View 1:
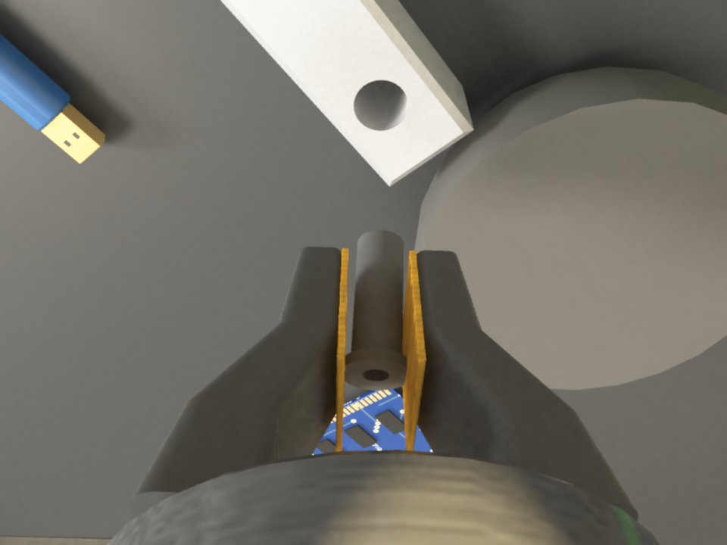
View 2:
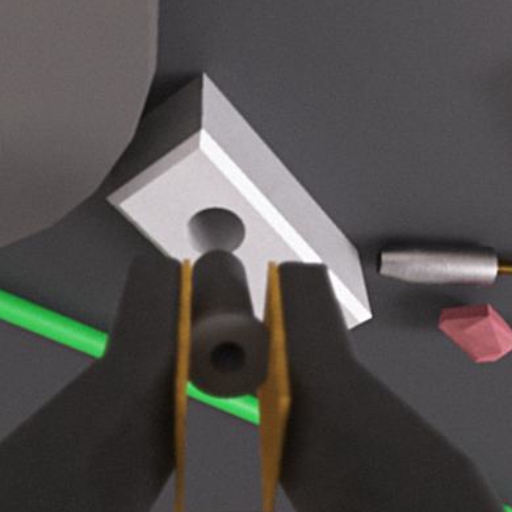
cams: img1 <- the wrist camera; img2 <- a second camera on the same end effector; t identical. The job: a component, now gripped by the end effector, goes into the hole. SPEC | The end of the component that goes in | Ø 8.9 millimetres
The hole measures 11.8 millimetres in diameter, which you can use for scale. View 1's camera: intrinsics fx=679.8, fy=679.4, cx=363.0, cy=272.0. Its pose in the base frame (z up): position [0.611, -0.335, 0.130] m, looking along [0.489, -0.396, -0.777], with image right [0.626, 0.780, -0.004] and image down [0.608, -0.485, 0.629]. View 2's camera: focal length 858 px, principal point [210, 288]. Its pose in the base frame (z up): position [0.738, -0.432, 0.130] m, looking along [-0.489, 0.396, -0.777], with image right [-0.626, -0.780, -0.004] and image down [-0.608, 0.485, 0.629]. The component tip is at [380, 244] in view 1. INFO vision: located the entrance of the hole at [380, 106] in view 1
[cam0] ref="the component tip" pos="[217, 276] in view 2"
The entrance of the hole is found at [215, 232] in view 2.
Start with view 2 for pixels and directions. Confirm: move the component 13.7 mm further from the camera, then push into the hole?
No. Swing the component's tail end 2° to the left and 17° further from the camera, pivoting on its tip. Then make that move, and push it straight in.
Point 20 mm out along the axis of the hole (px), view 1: [382, 151]
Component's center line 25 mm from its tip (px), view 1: [376, 361]
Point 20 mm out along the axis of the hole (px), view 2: [215, 298]
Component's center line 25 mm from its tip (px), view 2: [226, 348]
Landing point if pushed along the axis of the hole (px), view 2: [217, 171]
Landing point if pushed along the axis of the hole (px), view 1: [378, 162]
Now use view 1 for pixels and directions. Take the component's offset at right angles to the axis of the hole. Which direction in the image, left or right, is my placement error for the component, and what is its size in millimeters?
Left, 0.9 mm
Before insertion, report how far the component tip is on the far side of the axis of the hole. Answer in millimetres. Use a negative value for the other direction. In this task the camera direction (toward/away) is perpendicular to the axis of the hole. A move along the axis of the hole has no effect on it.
+13.6
